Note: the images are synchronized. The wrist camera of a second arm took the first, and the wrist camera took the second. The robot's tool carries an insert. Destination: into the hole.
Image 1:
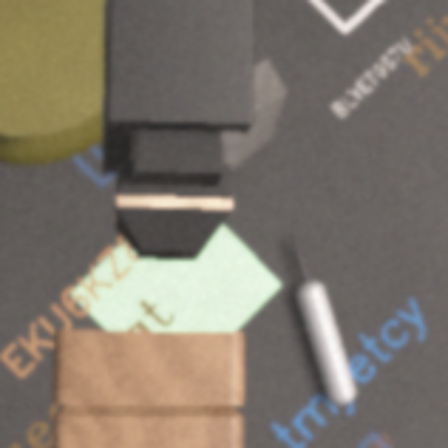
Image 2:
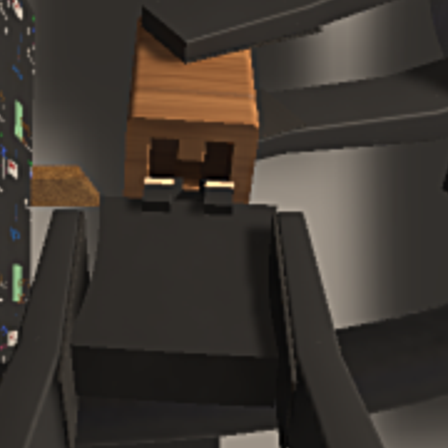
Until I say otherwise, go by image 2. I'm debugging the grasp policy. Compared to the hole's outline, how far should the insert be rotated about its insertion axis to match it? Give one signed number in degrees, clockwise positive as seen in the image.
3°

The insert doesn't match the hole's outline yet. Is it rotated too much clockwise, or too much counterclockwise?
It's rotated too much counterclockwise.

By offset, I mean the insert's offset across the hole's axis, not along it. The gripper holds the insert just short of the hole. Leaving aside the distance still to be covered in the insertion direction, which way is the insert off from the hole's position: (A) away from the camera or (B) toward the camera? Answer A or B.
B

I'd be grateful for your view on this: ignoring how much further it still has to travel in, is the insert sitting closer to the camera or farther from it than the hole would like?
closer

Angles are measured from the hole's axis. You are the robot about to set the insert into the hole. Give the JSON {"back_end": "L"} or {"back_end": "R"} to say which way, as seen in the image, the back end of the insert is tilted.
{"back_end": "L"}
